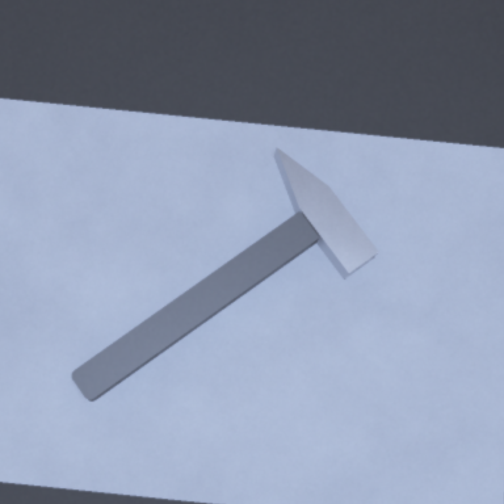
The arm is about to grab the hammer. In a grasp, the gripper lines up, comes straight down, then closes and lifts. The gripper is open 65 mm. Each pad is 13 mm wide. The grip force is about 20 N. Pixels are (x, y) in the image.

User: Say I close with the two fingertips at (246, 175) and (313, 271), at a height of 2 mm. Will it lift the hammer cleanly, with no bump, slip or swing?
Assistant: Yes
